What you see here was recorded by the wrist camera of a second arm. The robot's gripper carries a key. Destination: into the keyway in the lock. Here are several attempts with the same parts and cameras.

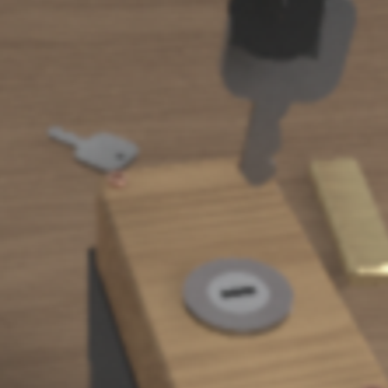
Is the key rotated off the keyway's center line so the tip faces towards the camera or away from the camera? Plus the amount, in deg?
3 degrees towards
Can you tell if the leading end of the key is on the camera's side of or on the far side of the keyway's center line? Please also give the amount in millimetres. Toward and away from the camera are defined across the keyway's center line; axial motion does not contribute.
3 mm to the far side
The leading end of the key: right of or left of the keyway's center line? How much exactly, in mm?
1 mm right
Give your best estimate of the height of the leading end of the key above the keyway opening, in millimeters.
28

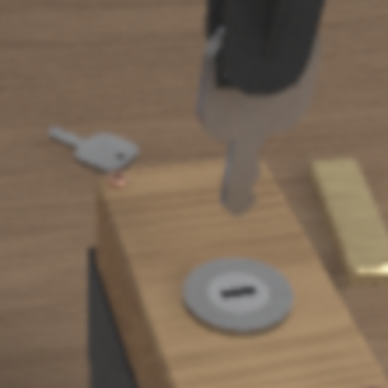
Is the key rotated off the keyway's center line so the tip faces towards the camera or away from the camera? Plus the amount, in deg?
1 degree towards
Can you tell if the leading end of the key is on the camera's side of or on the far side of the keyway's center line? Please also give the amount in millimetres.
3 mm to the far side
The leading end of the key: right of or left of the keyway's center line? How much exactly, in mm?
2 mm left
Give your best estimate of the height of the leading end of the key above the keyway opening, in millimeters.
20

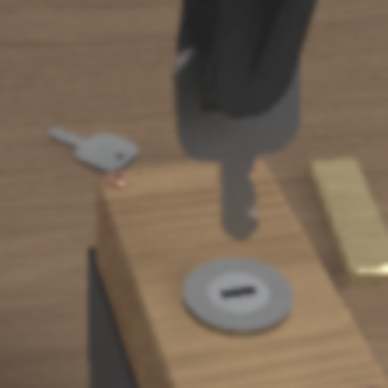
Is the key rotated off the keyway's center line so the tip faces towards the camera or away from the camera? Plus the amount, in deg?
2 degrees towards
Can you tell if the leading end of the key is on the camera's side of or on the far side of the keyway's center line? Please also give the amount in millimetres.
4 mm to the camera's side
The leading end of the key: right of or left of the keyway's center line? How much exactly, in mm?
1 mm left
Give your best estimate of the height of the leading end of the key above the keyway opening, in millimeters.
19

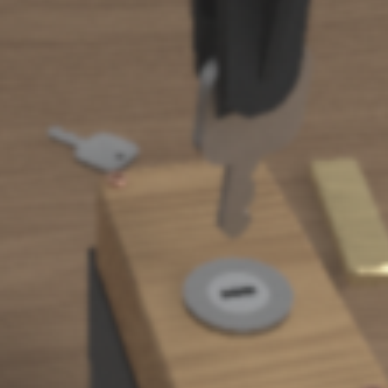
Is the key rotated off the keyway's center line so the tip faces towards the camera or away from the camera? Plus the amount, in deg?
1 degree towards
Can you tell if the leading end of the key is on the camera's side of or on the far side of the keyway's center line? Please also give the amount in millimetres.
1 mm to the camera's side
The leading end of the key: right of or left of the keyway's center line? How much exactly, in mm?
3 mm left
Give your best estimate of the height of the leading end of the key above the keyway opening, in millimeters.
17

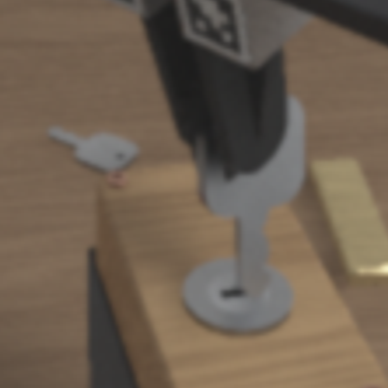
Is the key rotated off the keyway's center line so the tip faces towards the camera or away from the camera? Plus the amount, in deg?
14 degrees towards
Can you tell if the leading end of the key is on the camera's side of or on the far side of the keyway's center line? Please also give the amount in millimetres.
2 mm to the camera's side
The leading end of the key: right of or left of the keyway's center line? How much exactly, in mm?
4 mm right
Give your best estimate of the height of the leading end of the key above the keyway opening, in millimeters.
1

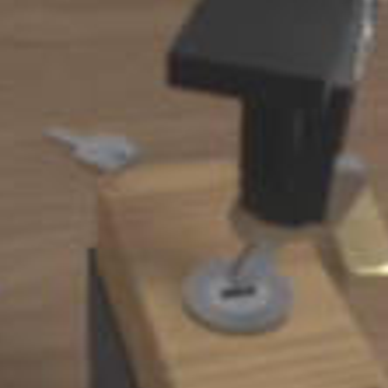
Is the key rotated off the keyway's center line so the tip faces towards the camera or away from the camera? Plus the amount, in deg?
14 degrees away
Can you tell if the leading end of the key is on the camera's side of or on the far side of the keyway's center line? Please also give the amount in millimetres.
1 mm to the far side
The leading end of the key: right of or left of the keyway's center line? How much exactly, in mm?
0 mm
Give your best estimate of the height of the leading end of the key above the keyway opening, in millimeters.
1

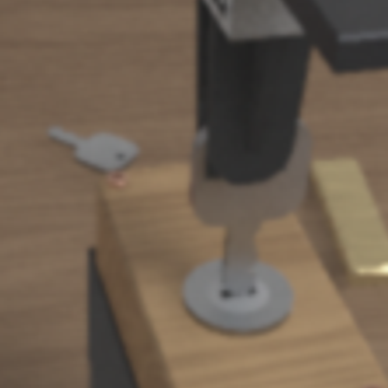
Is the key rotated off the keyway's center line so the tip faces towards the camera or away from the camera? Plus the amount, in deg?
0 degrees
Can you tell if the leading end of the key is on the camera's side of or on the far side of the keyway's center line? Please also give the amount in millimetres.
0 mm
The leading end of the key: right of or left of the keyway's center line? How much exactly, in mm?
0 mm
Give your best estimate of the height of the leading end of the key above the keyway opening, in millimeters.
0

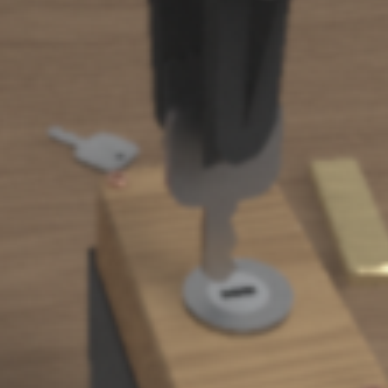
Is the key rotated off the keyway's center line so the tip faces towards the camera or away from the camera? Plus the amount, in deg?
6 degrees towards
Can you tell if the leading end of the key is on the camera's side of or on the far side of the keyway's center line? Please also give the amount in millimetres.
1 mm to the camera's side
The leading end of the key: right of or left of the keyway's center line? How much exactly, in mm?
5 mm left
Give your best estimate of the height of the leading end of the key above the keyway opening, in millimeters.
4
